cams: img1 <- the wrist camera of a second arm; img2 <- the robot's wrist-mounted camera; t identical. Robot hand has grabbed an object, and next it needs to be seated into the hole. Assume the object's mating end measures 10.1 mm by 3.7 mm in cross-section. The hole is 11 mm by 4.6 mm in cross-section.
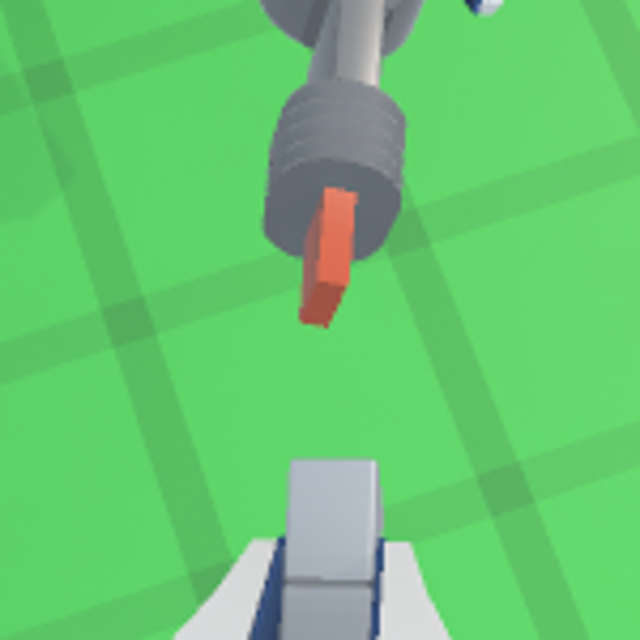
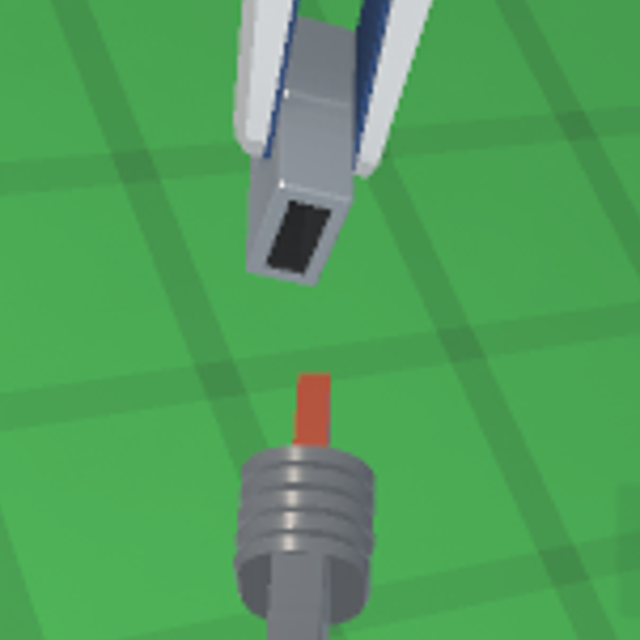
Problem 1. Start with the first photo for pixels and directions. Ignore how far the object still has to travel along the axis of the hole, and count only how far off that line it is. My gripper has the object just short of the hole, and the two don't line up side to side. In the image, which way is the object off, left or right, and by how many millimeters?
Left, 3 mm
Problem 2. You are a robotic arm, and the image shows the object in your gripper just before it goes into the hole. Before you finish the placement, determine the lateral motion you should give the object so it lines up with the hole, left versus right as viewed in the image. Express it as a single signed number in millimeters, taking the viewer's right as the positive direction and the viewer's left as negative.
+3 mm
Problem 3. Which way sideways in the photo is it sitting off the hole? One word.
left
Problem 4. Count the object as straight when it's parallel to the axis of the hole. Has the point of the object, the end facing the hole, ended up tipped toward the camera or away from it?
Toward the camera
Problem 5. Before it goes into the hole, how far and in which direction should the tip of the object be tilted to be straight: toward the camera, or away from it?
3.7° away from the camera
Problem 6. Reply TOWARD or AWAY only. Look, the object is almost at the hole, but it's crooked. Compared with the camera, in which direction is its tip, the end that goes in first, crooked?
TOWARD
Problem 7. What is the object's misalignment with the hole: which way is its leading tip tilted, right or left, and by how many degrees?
Left, 1.6 degrees
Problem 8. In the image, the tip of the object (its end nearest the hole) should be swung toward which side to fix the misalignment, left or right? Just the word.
right
